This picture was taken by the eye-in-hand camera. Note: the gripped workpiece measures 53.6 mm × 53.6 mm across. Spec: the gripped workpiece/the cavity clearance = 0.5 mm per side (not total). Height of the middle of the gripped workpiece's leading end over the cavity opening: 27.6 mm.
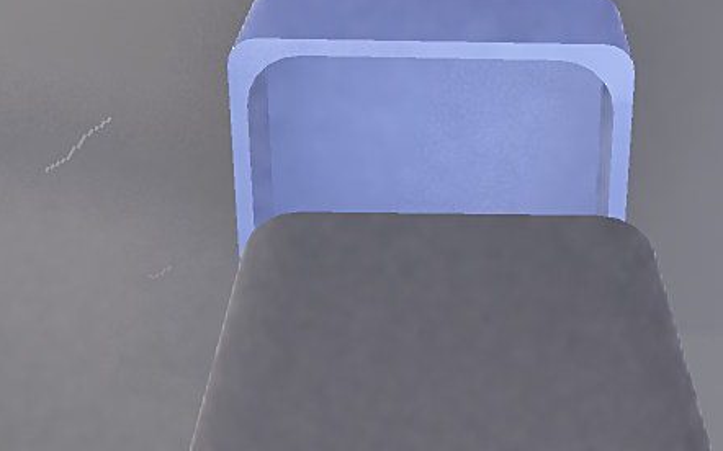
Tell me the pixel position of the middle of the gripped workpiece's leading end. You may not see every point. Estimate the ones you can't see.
(447, 381)
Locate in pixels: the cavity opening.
(428, 219)
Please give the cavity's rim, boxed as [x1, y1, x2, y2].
[244, 54, 617, 371]
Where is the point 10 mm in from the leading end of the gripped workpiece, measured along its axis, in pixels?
(447, 433)
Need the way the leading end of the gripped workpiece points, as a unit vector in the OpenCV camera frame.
[0.04, -0.34, 0.94]
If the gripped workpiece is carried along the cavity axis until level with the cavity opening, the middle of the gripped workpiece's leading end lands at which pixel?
(451, 264)
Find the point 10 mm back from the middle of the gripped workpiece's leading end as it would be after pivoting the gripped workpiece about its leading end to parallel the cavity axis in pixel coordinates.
(445, 433)
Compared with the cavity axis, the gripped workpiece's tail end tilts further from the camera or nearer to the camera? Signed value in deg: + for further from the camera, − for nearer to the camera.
0
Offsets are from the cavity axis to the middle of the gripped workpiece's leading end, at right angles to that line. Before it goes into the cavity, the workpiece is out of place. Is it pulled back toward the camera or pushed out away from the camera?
Pushed out
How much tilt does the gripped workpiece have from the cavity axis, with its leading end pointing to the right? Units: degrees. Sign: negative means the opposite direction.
-2
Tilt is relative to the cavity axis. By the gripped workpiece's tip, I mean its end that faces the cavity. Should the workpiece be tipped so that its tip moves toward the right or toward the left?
Its tip should move toward the right.
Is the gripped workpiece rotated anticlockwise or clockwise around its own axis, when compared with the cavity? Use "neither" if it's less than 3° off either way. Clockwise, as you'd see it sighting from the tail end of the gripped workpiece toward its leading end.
neither
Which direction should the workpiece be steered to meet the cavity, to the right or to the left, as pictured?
It should be steered to the left.
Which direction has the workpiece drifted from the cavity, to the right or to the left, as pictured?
It has drifted to the right.
